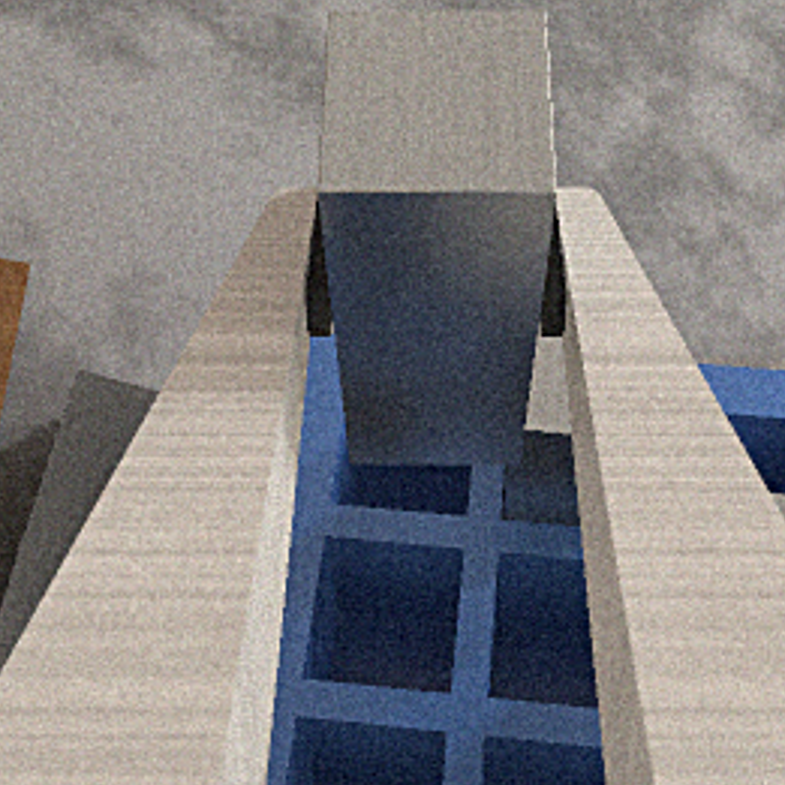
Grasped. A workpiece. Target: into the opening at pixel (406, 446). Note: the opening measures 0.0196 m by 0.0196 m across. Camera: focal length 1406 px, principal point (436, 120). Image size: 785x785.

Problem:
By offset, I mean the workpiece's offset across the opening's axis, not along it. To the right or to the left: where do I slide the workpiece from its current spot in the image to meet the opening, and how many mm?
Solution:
To the left, 4.1 mm
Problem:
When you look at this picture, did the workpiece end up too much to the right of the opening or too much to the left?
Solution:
right
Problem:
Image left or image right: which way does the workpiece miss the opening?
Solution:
Image right
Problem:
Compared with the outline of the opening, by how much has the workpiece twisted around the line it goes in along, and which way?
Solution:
Anticlockwise, 6°.
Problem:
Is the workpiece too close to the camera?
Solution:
Yes.
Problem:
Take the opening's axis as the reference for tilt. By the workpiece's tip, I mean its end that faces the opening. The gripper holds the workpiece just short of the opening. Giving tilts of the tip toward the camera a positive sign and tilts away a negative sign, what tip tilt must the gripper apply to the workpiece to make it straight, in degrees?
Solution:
+3°
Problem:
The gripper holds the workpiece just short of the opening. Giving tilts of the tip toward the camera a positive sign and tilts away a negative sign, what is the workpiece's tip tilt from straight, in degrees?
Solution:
-3°
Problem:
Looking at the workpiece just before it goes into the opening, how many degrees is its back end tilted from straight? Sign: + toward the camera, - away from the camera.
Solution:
+3°
